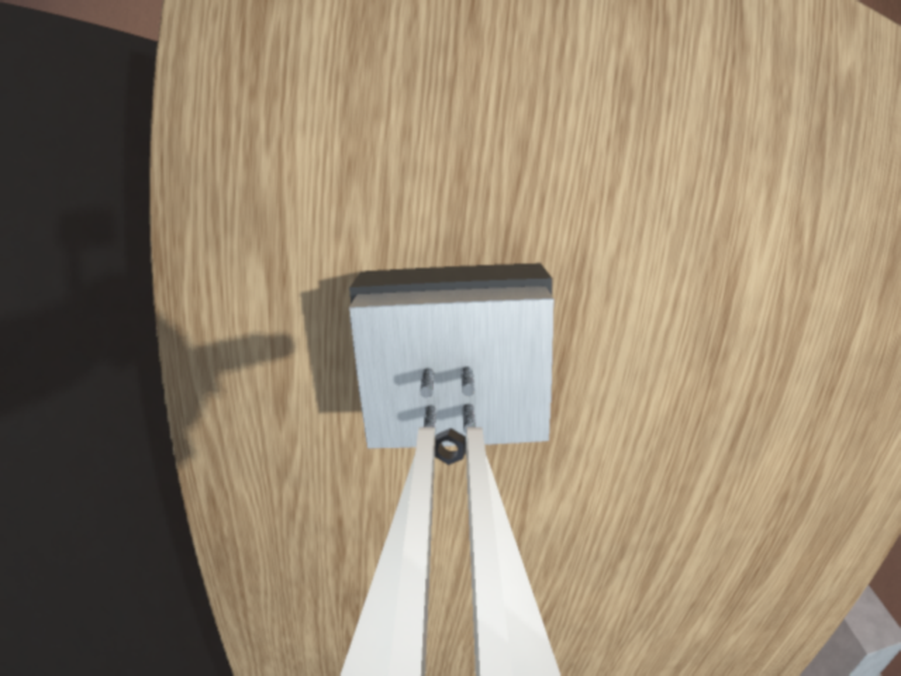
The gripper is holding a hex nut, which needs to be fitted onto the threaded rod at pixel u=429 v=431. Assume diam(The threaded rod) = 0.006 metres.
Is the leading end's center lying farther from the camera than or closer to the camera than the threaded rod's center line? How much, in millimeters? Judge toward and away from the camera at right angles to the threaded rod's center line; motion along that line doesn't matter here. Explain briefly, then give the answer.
Leading end at (451, 442), threaded rod at (429, 431)
Gap along the axis ≈ 65.3 mm
Pushed straight on, it lands at (451, 361)
Its miss has a component of 70.8 px closer to the camera
Scale that way ≈ 1.99 px/mm
Offset = 70.8 / 1.99 = 35.6 mm
Answer: 35.6 mm closer
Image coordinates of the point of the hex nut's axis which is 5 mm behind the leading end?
(448, 450)
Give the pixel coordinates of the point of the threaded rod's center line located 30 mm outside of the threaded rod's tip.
(426, 468)
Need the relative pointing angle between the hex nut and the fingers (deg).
14
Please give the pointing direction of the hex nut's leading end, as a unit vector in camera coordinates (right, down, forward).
[0.23, -0.30, 0.93]
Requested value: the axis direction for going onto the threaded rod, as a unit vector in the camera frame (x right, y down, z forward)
[0.00, -0.35, 0.94]
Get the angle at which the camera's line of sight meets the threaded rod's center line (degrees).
31
